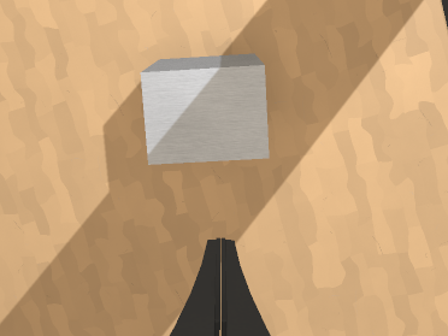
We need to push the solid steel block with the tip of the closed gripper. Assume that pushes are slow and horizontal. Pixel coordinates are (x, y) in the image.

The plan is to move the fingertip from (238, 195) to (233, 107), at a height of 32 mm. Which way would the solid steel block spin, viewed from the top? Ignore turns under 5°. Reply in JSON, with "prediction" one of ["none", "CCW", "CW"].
{"prediction": "CCW"}
